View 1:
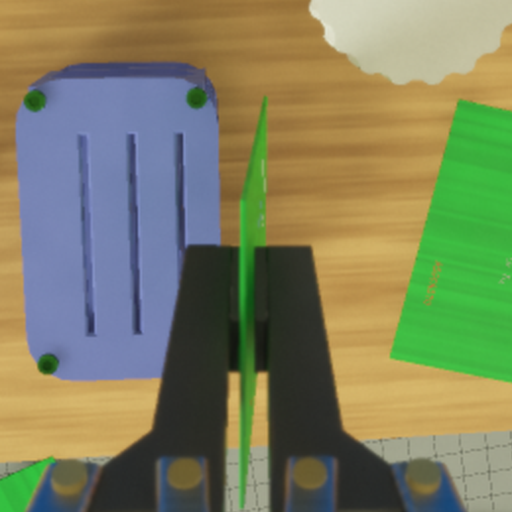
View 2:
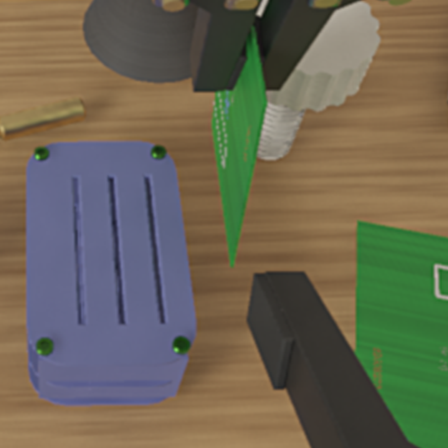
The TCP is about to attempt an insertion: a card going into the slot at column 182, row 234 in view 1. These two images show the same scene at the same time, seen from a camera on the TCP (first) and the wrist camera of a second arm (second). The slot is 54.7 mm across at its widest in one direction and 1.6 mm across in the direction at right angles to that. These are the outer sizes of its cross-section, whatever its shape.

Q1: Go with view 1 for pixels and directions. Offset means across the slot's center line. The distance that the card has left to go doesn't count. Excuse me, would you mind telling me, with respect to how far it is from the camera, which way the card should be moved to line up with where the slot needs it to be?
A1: Farther from the camera
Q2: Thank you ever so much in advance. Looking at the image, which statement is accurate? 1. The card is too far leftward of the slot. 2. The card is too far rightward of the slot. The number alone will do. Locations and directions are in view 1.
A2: 2
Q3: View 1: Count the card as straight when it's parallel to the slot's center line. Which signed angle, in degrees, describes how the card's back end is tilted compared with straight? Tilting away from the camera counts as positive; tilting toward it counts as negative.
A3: +2°
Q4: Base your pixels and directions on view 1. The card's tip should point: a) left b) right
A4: a
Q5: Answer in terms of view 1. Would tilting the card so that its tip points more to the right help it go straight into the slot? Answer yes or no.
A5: no
